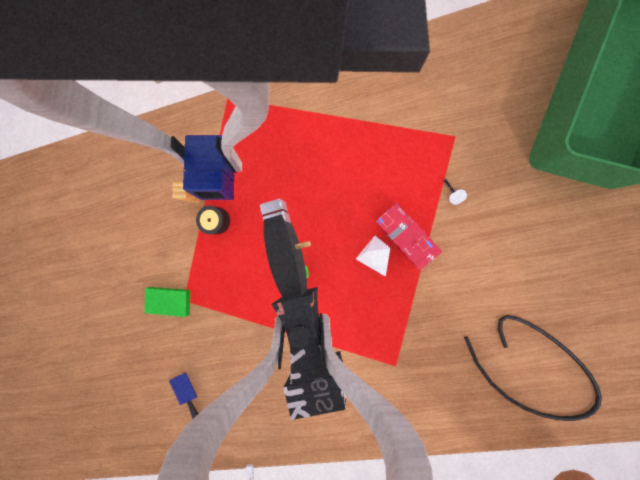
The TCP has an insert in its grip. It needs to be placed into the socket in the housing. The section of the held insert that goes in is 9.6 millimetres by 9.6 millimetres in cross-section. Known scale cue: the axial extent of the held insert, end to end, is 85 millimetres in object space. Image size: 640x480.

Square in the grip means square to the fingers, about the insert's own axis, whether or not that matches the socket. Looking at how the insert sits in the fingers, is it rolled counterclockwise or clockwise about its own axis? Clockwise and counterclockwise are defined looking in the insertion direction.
Counterclockwise
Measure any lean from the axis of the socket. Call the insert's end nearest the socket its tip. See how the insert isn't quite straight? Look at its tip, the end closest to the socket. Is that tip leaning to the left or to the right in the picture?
Left
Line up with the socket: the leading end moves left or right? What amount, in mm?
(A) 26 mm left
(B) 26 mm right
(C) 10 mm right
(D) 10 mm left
A
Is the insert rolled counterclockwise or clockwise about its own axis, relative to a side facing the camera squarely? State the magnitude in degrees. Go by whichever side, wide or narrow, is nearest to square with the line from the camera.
Counterclockwise, 15°
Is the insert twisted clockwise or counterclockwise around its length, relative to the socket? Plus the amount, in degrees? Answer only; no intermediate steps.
Counterclockwise, 10°
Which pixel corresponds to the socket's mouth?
[210, 195]
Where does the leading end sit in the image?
[272, 203]
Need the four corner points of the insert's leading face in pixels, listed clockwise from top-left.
[259, 204], [279, 198], [285, 202], [266, 207]
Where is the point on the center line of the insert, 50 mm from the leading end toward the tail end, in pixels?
[301, 314]
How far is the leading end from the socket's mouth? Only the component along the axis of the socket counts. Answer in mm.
3 mm
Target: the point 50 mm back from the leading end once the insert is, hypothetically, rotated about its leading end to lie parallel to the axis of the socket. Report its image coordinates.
[272, 319]
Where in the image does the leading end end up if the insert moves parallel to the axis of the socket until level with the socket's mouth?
[273, 195]
